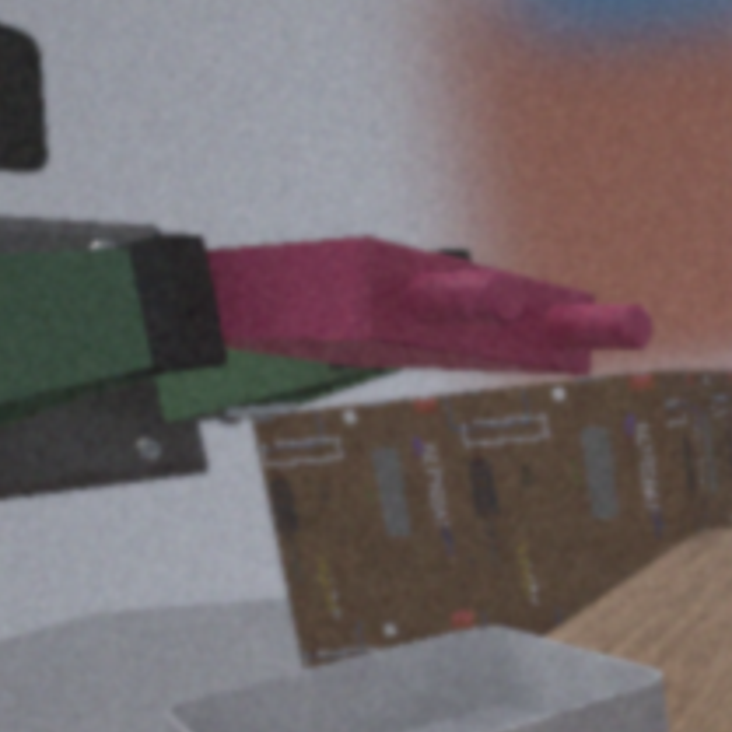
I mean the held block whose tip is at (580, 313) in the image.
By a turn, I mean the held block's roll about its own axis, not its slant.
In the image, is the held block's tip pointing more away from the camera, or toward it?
toward
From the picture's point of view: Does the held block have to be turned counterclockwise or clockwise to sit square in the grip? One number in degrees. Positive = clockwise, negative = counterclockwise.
-10
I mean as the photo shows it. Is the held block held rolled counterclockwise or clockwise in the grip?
clockwise
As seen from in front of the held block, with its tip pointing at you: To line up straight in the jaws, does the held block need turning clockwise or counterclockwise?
counterclockwise
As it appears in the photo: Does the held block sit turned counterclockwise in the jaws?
no
